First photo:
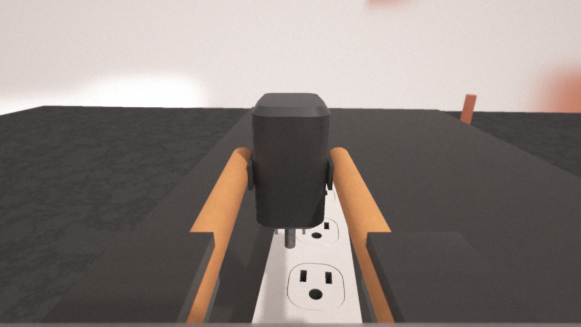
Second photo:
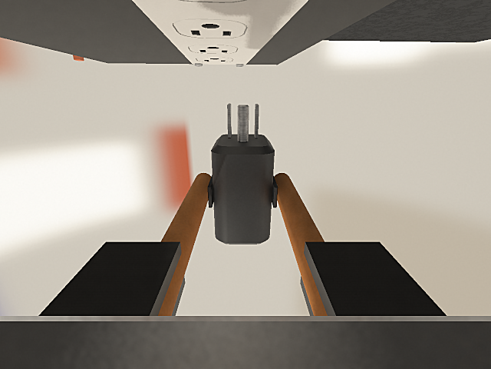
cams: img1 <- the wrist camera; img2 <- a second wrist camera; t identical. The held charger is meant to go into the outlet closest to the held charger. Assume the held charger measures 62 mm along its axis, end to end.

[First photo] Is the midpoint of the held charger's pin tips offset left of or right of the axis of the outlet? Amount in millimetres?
left, 13 mm
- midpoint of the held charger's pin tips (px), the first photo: (290,237)
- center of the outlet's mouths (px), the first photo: (315,284)
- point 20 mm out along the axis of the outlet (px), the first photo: (317,251)
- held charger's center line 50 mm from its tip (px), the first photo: (290,131)
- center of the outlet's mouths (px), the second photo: (211,30)
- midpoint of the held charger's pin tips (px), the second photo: (243,104)
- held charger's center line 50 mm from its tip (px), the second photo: (242,206)
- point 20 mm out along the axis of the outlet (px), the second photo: (213,85)
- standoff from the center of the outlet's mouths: 27 mm
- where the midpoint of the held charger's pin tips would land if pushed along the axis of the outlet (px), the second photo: (243,30)
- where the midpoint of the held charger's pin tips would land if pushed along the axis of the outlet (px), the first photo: (289,283)

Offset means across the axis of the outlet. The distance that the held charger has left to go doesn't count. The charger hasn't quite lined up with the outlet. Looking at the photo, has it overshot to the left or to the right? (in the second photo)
It has overshot to the right.

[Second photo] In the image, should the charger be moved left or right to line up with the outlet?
Left
